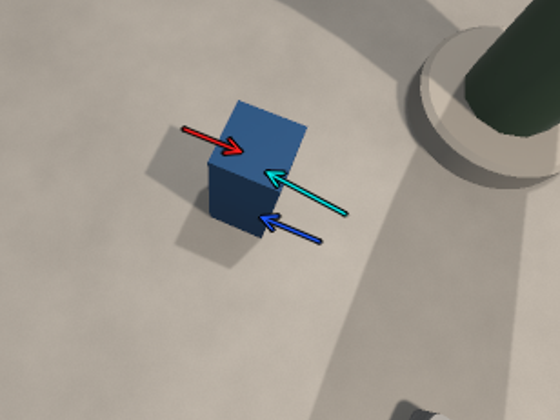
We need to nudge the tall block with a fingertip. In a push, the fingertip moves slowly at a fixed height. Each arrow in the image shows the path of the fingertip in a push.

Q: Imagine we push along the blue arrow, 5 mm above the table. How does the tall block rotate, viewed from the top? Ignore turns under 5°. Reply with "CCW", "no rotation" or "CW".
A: CW
